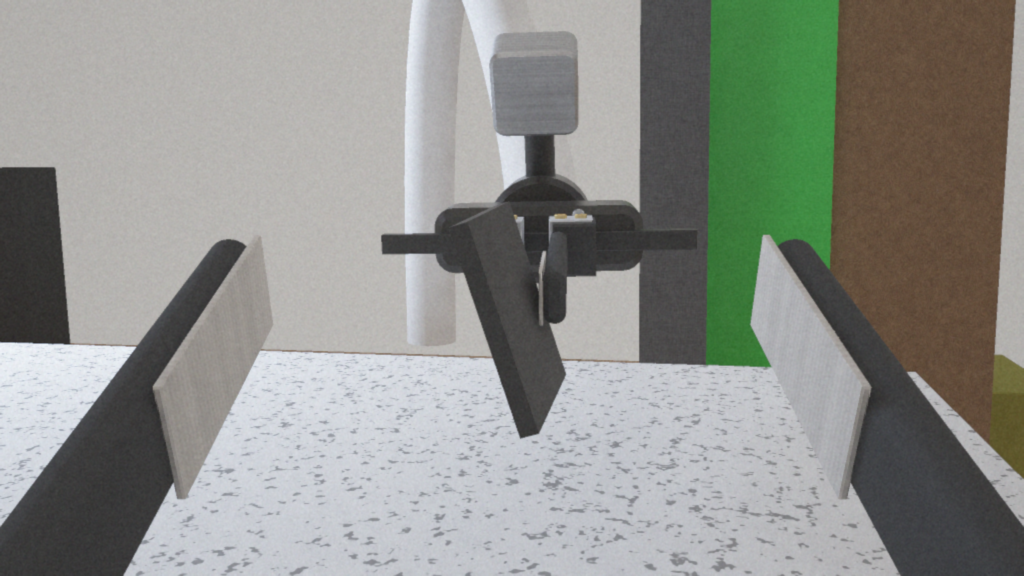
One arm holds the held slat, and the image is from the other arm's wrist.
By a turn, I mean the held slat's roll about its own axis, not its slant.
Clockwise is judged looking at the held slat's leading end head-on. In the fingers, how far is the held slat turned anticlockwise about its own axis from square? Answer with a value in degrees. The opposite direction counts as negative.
17
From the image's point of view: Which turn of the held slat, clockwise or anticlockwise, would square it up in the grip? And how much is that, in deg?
Clockwise, 17°
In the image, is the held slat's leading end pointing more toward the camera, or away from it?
Toward
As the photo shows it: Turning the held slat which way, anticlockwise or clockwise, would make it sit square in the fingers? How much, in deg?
Clockwise, 17°
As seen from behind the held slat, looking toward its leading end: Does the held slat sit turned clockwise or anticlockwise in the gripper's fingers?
Clockwise
